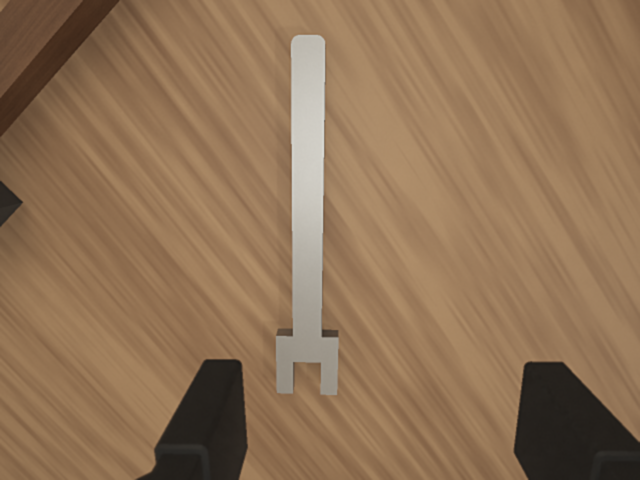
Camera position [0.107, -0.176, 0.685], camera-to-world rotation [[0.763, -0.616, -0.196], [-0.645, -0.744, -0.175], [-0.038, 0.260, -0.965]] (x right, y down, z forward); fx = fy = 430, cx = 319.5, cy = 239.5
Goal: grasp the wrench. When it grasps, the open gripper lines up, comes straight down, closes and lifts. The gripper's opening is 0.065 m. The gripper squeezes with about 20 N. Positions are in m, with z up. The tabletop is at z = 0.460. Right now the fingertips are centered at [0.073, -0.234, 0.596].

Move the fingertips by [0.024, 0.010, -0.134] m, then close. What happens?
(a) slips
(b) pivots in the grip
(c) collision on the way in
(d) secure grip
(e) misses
c

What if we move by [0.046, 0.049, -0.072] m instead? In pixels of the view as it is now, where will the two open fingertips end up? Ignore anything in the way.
[286, 120] and [467, 117]

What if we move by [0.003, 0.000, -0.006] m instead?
[259, 384] and [519, 387]
